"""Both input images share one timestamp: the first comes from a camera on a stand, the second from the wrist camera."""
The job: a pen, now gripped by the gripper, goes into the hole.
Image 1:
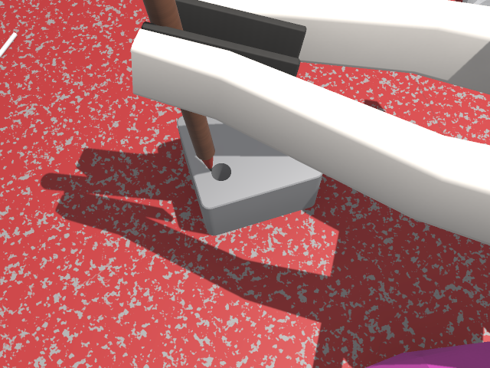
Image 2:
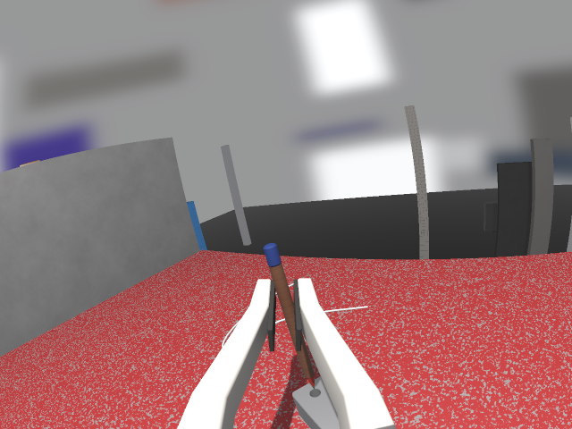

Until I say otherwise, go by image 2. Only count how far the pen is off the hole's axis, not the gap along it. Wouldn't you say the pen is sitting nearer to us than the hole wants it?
No
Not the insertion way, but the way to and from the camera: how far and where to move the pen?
4.1 mm closer to the camera
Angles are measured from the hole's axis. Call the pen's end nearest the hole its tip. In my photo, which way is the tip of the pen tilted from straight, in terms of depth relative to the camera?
Toward the camera
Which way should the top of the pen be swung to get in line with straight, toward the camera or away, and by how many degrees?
Toward the camera, 3°
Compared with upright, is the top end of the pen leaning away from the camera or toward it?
away
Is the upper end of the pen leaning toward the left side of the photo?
Yes
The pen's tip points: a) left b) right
b
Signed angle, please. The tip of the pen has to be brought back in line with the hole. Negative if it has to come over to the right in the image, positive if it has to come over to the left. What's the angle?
3°
